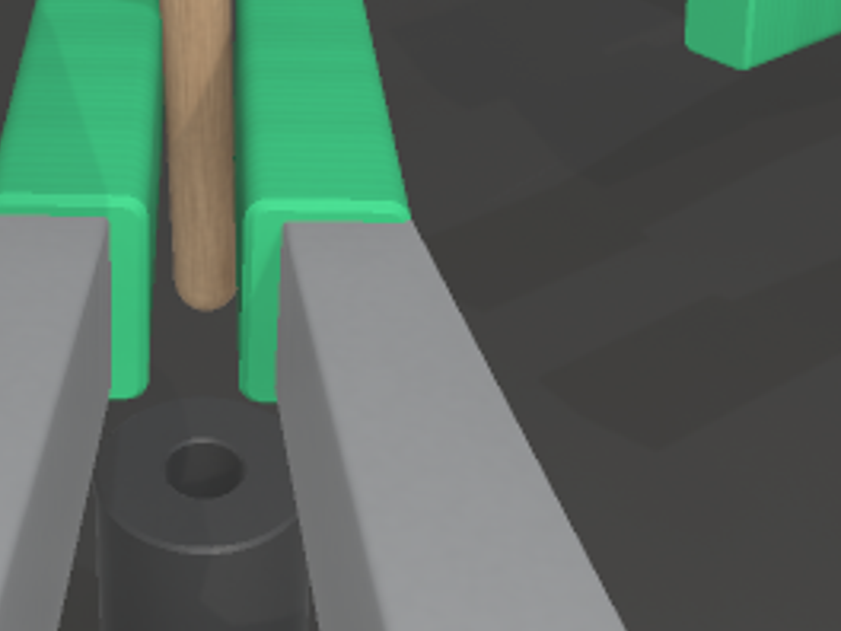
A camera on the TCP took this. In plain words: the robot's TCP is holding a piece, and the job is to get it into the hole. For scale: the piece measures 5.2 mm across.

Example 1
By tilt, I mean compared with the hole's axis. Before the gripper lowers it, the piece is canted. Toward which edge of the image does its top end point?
Left
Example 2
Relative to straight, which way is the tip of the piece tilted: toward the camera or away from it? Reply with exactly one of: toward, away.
away
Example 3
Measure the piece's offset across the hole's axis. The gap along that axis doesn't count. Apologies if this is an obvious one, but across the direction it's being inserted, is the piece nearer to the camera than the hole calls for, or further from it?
nearer
